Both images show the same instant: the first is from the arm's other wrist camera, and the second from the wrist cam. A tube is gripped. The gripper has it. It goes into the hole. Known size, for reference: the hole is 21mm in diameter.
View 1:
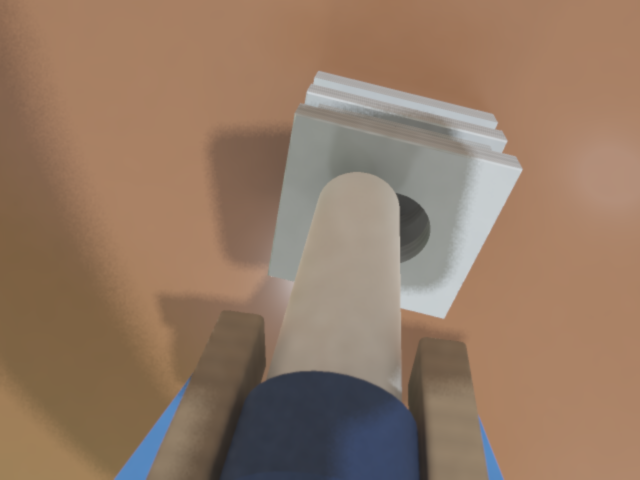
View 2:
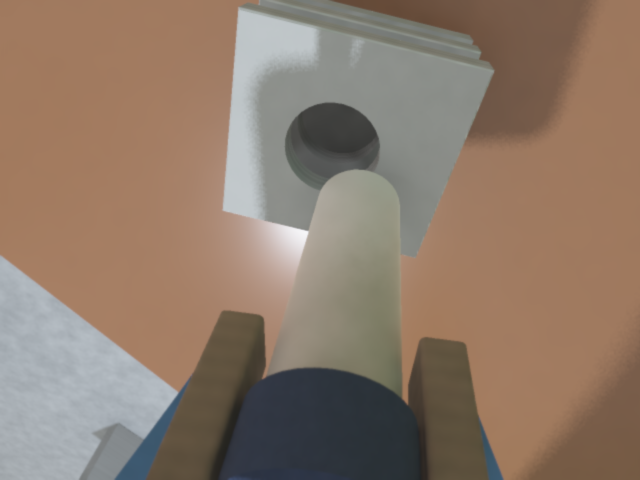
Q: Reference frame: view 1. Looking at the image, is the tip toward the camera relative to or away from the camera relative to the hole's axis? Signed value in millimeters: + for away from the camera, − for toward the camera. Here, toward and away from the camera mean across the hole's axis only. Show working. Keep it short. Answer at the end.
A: View 1: tip at [358, 206], hole at [385, 230]
View 2: tip at [358, 204], hole at [331, 150]
Let g be the gap along the axis, d the offset away from view 1's camera, and s the offset to the right in view 1
s ≈ -6.7 mm
In view 1 it looks -5.0 mm out along the axis: 0.55 g + 0.83 d + 0.05 s = -5.0
In view 2 it looks 9.5 mm out along the axis: 0.41 g - 0.88 d + 0.23 s = 9.5
Solving: g = 6.1 mm, d = -9.7 mm
Answer: -9.7
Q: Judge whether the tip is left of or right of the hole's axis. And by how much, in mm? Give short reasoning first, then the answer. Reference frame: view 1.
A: Tip at [358, 206], hole at [385, 230]
Gap along the axis ≈ 6.1 mm
Pushed straight in, it lands at [360, 193]
Its miss has a component of 28.7 px left
Scale that way ≈ 4.28 px/mm
Offset = 28.7 / 4.28 = 6.7 mm
Answer: 6.7 mm left
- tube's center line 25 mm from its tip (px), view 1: [348, 280]
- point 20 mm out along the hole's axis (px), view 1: [384, 284]
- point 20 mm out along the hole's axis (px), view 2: [318, 194]
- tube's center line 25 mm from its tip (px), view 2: [348, 278]
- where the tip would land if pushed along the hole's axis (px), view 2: [360, 191]
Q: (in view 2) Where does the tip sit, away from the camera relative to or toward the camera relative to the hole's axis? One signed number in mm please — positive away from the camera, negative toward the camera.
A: 8.5
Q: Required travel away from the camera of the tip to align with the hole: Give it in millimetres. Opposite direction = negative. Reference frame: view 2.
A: -8.5
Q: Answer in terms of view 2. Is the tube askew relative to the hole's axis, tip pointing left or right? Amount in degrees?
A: 0°
